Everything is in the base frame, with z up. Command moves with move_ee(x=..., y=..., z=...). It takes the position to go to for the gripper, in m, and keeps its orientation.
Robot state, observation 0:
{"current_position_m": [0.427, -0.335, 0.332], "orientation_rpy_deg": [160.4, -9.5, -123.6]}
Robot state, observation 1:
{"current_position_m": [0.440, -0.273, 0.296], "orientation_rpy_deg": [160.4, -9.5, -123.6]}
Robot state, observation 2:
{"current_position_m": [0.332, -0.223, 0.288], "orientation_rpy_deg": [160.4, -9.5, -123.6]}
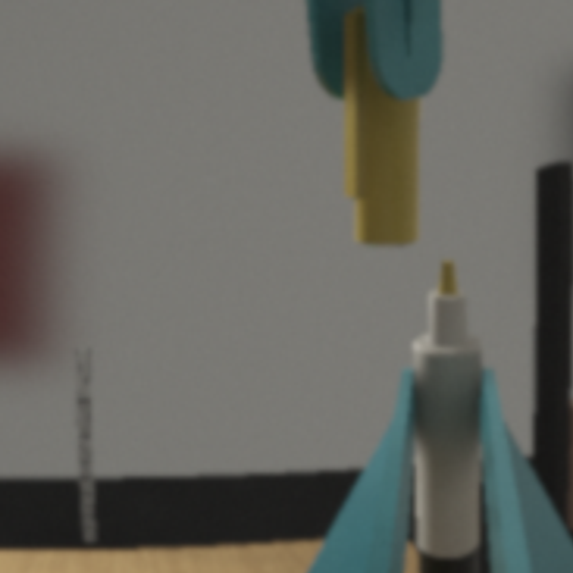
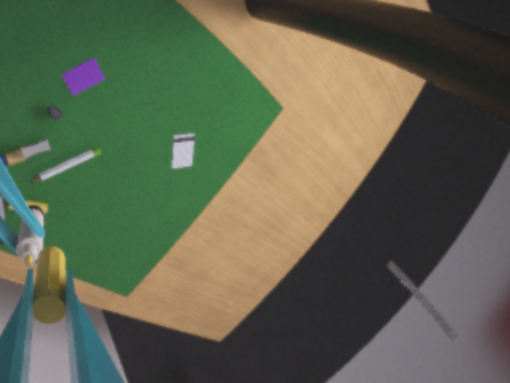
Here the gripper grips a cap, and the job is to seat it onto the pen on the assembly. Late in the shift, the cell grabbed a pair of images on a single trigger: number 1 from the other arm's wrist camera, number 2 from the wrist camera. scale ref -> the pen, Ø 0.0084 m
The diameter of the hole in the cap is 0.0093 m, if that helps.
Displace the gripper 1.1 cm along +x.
move_ee(x=0.343, y=-0.223, z=0.288)
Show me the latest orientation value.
[160.4, -9.5, -123.6]
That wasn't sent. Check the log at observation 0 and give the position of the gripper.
[0.427, -0.335, 0.332]
